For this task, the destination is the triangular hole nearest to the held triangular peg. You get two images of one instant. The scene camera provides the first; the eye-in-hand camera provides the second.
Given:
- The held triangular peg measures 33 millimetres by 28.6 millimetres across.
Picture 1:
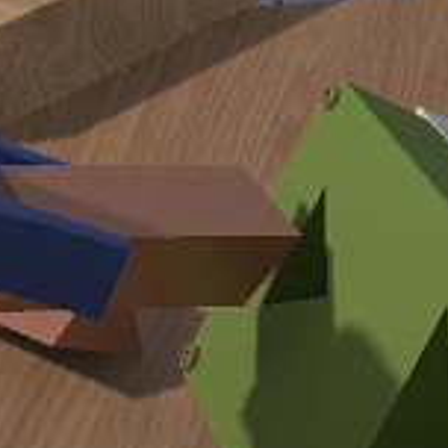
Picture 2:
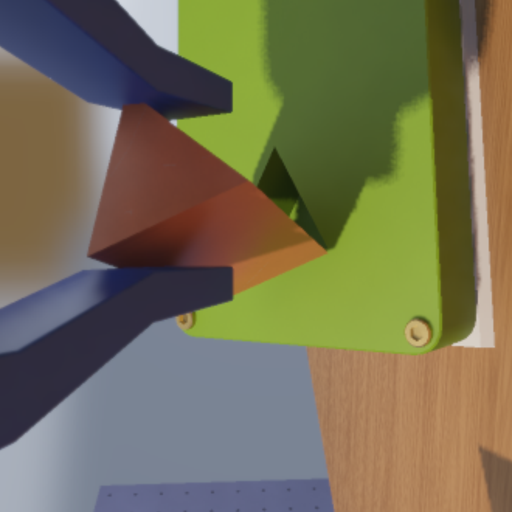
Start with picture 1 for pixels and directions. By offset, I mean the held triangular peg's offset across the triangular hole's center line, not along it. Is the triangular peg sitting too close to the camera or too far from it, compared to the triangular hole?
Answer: Too far
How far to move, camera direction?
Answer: 8.6 mm toward the camera.
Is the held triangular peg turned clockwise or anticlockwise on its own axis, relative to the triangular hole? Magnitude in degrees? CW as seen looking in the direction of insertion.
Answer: anticlockwise, 25°
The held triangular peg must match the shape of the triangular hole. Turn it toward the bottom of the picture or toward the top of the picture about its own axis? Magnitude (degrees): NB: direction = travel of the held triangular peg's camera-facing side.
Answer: down, 25°
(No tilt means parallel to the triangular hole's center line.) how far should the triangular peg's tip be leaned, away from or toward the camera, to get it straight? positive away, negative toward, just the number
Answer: -8°
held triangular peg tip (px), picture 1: [262, 235]
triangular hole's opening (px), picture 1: [304, 261]
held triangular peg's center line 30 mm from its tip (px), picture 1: [149, 236]
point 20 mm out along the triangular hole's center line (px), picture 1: [232, 230]
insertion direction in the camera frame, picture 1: [0.85, 0.44, 0.29]
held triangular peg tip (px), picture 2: [258, 245]
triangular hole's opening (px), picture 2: [275, 214]
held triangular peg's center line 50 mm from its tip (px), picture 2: [184, 194]
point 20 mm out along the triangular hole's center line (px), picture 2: [231, 212]
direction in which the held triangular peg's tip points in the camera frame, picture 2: [0.28, 0.34, 0.90]
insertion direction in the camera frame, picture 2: [0.57, 0.11, 0.81]
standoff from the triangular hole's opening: 8.8 mm
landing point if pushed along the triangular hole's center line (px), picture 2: [277, 245]
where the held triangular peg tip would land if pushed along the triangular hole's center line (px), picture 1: [293, 248]
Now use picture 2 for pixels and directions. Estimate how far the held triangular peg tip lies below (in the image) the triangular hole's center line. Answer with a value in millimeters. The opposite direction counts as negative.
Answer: 8.7
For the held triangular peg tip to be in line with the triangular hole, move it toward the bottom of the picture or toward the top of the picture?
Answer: up
